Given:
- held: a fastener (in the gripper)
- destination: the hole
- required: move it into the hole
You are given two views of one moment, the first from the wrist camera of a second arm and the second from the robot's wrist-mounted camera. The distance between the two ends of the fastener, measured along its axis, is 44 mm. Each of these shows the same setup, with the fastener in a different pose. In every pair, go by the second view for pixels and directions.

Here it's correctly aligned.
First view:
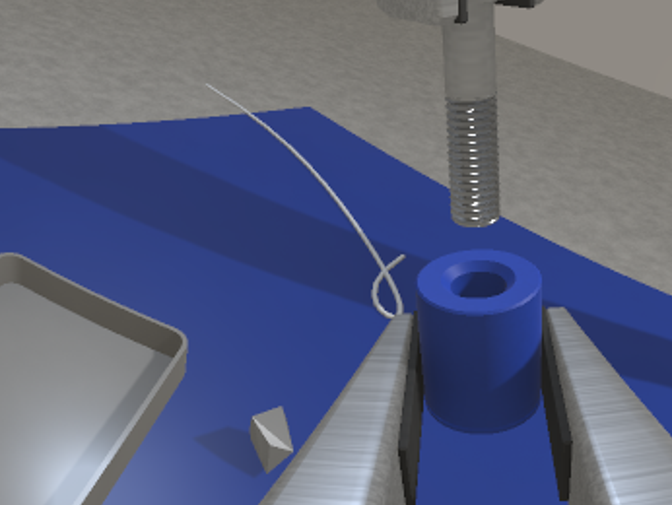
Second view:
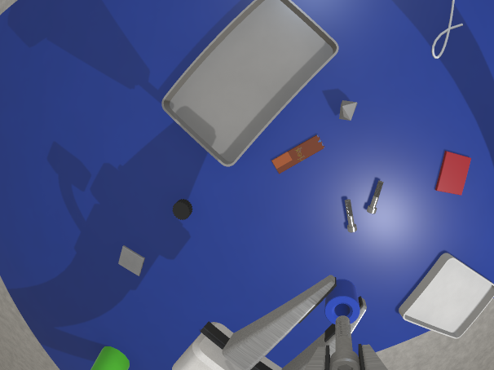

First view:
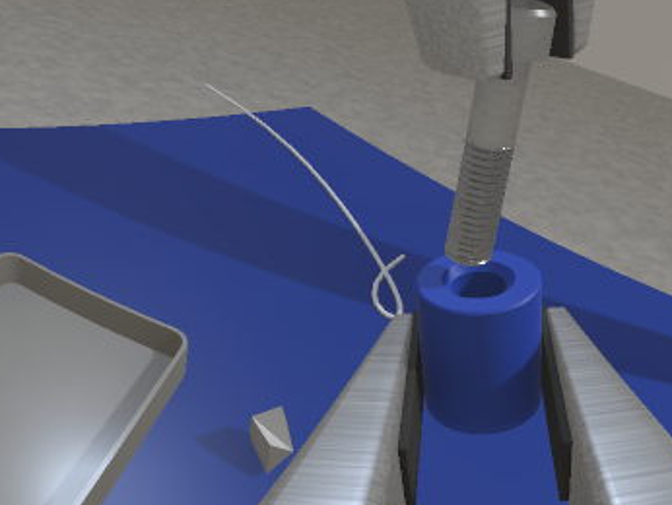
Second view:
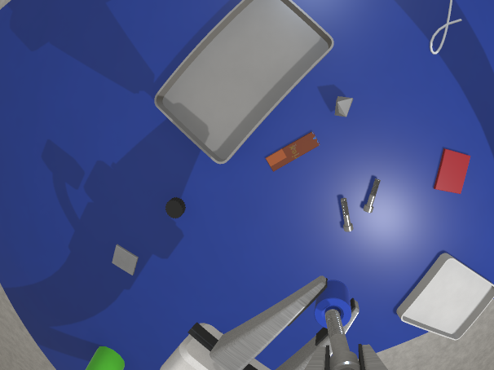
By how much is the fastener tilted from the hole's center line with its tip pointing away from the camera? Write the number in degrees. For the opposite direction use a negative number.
-8
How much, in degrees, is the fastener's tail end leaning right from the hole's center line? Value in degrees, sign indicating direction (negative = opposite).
9
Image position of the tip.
[332, 314]
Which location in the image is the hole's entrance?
[332, 314]
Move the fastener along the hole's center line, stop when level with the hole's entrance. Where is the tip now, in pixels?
[332, 311]

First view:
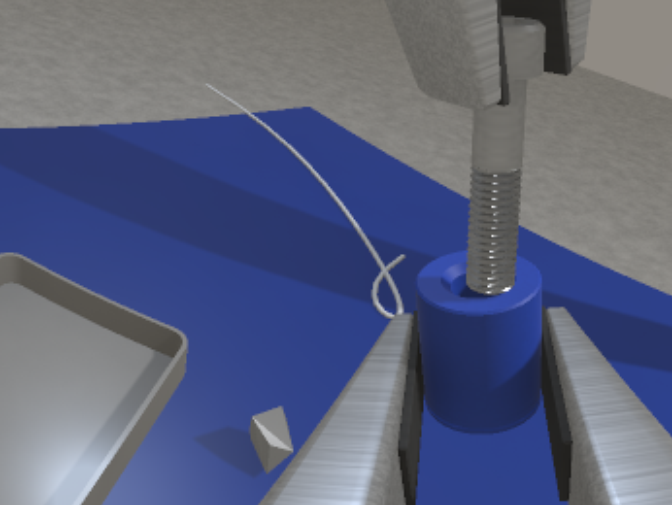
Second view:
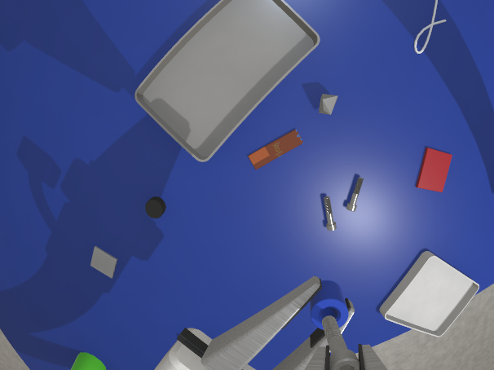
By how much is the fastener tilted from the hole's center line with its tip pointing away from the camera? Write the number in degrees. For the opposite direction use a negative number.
-1
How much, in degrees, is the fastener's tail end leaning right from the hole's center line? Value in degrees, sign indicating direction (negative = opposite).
5
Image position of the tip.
[328, 321]
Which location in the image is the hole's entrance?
[329, 315]
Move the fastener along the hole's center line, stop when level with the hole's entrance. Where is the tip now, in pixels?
[328, 320]

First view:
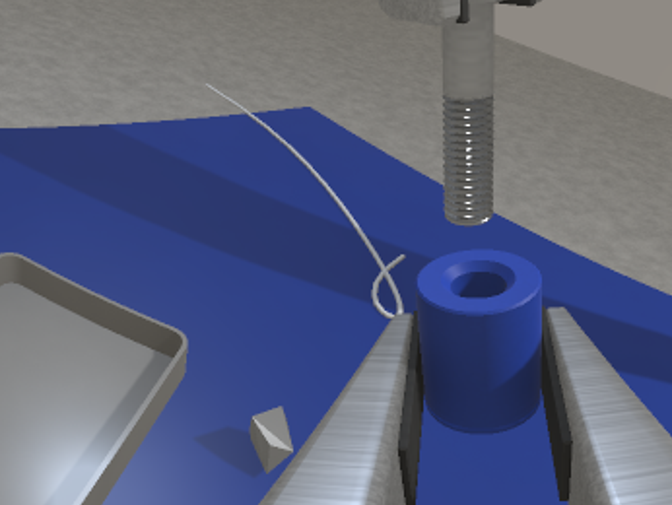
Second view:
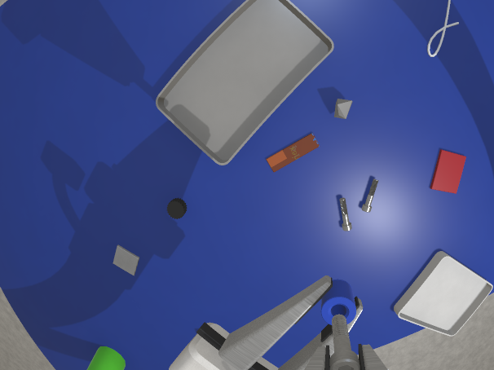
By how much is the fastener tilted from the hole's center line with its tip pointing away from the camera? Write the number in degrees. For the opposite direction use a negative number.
-1
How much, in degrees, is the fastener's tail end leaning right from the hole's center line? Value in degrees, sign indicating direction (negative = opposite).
2
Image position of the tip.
[338, 319]
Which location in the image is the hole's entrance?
[338, 312]
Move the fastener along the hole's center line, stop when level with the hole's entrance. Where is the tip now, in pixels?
[338, 310]

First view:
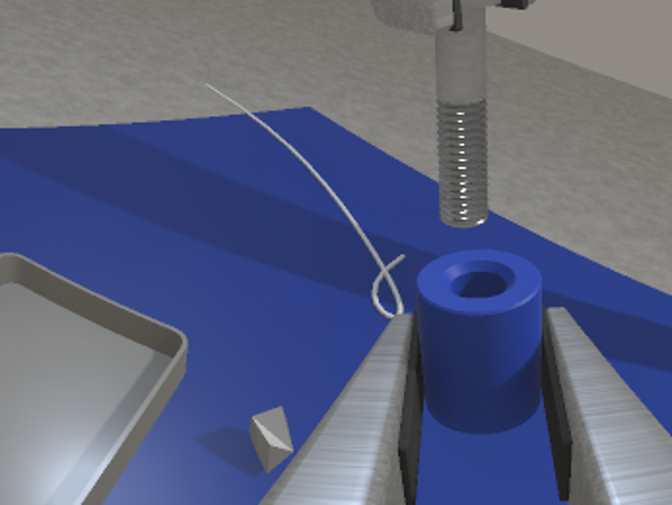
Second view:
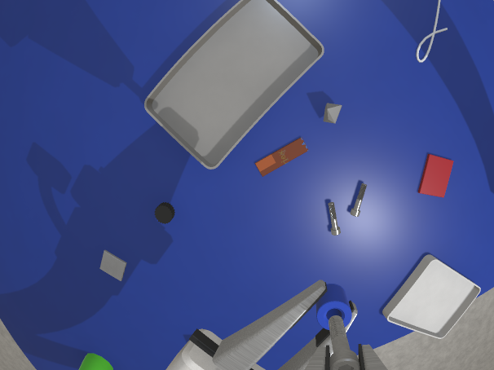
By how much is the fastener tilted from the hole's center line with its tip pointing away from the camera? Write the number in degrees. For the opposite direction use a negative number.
-1
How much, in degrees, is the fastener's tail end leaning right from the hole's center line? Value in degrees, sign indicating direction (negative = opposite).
1
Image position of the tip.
[335, 321]
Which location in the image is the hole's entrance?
[334, 316]
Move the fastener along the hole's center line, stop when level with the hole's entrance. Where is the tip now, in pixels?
[334, 312]

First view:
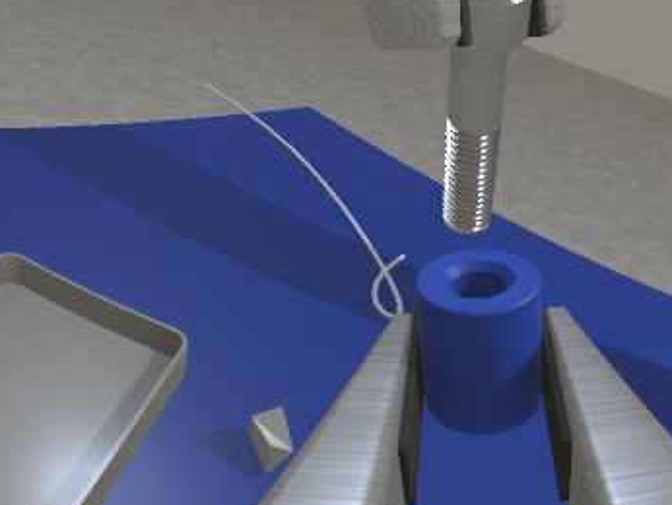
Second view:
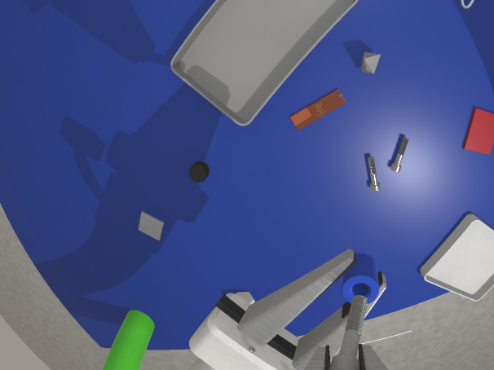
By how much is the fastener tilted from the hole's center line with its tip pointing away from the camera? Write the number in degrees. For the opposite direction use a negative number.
-17
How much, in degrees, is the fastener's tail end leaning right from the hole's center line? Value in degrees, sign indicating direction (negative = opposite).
-8
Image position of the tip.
[360, 299]
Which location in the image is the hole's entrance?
[360, 291]
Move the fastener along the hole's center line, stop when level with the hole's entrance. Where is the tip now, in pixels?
[360, 288]
